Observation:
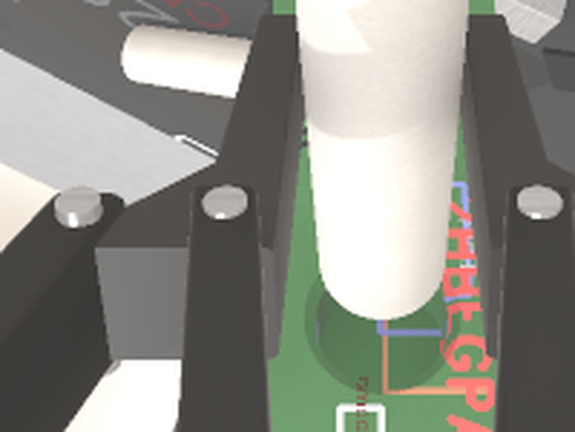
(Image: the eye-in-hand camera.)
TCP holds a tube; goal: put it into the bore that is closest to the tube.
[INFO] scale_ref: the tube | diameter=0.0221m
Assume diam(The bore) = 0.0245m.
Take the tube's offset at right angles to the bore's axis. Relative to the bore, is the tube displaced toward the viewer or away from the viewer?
Away from the viewer

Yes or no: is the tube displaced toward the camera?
No
